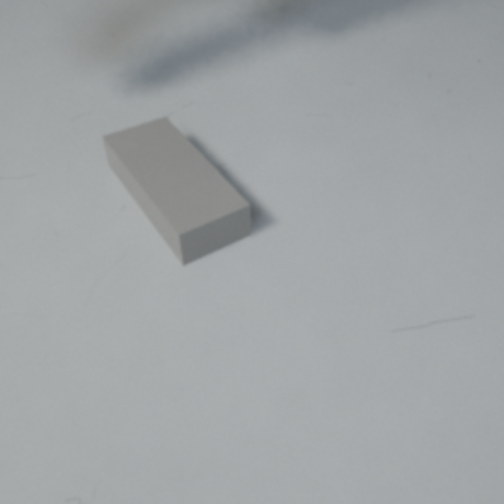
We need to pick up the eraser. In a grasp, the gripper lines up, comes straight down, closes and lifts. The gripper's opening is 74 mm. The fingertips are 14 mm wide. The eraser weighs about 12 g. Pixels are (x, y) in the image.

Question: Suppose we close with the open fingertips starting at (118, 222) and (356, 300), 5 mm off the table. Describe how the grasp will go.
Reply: A finger catches its edge, and pushes it aside.
